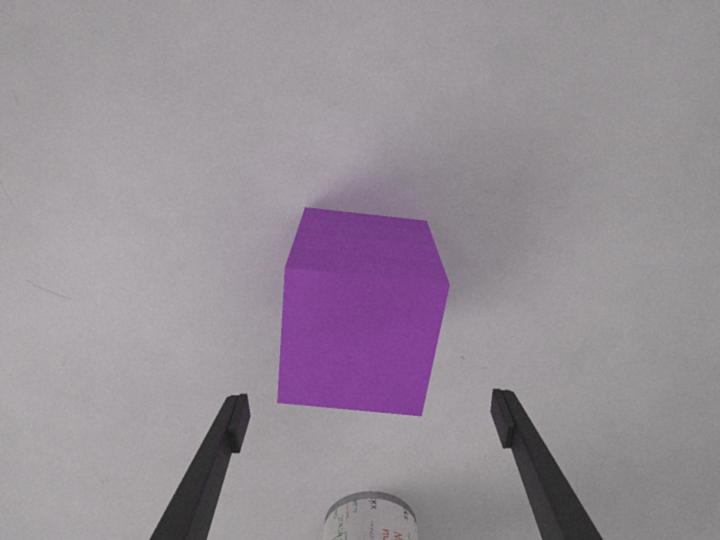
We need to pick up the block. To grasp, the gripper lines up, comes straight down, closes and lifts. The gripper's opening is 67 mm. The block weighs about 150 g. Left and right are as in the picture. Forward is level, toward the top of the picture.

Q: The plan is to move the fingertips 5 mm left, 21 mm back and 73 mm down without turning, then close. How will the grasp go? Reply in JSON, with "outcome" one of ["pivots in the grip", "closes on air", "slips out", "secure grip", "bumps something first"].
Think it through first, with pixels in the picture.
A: Open fingertips: [277, 330] and [434, 327]
Their height above the table: 16 mm
Way in: clear.
The fingers overlap it by 44 mm from their tips.
Width at the pads: 52 mm
Once gripped, the pads press on it head-on.
Weight: about 150 g
Center of mass: [358, 303], 22 mm horizontally from the middle of where it's gripped
The pads can hold that.
Answer: {"outcome": "secure grip"}
